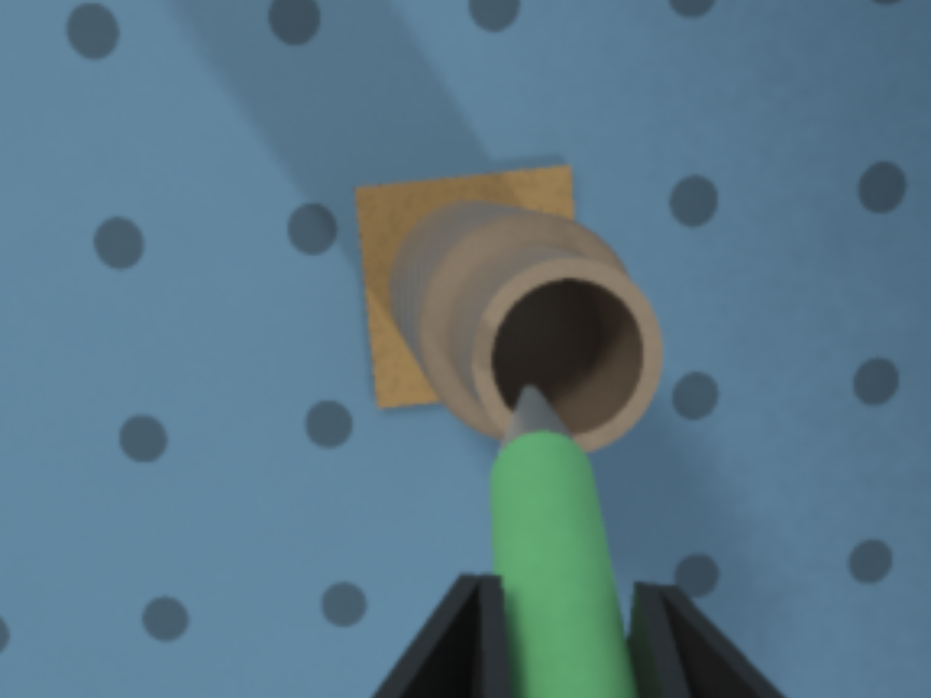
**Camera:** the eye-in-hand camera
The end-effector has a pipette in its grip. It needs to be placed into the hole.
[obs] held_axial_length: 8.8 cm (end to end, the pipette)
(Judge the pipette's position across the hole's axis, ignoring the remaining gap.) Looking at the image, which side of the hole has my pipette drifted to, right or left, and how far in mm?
Left, 4.4 mm
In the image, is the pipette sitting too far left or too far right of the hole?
Left
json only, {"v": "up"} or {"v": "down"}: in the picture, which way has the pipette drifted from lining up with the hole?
{"v": "down"}
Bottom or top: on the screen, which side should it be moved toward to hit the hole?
top
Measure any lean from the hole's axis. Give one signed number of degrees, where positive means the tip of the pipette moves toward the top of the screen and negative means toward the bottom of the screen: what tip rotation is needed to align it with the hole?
-9
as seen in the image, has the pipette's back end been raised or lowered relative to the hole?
it's been lowered.
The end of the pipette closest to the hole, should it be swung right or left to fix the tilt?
It should be swung left.
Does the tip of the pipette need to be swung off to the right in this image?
No.
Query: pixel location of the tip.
(530, 393)
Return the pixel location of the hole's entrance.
(567, 358)
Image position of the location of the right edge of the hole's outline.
(643, 357)
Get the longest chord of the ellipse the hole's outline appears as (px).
159 px
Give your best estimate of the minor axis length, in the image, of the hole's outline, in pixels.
150 px
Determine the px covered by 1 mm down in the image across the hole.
9.1
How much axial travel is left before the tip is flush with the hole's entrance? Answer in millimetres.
Hard to tell from nearly end-on: roughly 0 to 18 mm. A side view would settle it.
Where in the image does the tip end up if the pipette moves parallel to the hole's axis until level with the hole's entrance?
(528, 391)
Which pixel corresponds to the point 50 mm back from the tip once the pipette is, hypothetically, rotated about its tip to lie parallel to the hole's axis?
(606, 469)
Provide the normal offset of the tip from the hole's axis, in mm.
5.7 mm
